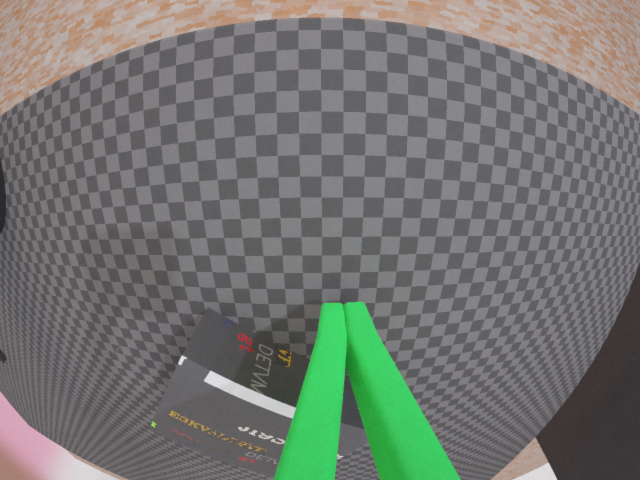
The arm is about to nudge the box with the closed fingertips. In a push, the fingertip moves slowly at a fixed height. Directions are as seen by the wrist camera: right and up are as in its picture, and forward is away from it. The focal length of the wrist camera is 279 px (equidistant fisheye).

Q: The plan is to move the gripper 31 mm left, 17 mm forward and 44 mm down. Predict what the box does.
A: It slides along with almost no turn.

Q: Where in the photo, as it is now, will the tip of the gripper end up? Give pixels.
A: (282, 387)
